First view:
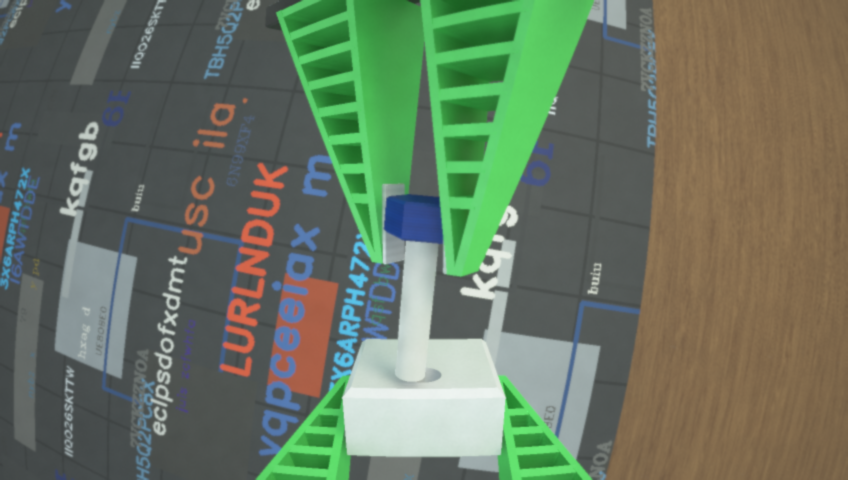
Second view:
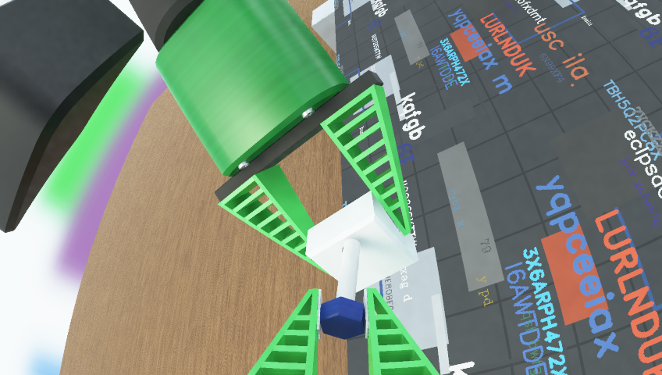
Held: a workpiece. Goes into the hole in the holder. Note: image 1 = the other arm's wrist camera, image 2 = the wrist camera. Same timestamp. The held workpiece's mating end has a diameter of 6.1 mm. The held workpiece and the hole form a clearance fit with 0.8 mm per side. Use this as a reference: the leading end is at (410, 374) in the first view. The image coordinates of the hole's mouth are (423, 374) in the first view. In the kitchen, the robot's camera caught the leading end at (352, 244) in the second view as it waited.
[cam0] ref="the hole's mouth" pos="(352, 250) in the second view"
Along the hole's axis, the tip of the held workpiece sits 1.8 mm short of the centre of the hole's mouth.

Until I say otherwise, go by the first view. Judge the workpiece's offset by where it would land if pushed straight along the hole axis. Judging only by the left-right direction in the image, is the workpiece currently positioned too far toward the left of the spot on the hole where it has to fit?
Yes
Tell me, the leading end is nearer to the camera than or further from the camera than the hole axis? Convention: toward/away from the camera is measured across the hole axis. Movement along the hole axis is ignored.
Nearer
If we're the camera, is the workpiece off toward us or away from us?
toward us
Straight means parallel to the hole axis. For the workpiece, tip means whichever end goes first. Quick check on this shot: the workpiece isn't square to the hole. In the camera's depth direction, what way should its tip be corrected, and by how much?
Toward the camera, 4°
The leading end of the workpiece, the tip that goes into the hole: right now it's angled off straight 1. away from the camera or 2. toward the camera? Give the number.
1
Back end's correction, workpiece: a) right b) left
b
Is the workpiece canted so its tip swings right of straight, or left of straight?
Left
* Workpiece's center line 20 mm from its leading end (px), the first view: (418, 283)
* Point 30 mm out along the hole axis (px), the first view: (423, 237)
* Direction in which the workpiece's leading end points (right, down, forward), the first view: [-0.09, 0.97, 0.21]
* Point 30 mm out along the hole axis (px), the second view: (354, 314)
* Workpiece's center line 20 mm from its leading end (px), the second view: (347, 286)
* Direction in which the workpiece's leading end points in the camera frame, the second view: [0.13, -0.57, 0.81]
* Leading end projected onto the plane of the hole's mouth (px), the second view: (352, 241)
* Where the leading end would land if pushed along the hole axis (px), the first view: (410, 382)
